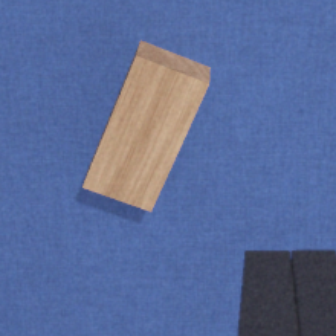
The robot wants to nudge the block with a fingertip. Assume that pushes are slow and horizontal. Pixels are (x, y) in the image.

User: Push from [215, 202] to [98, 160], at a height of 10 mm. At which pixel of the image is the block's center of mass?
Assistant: [145, 127]

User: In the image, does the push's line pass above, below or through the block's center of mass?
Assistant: Below it

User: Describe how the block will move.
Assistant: It slides, and turns clockwise by about 50° (seen from above).
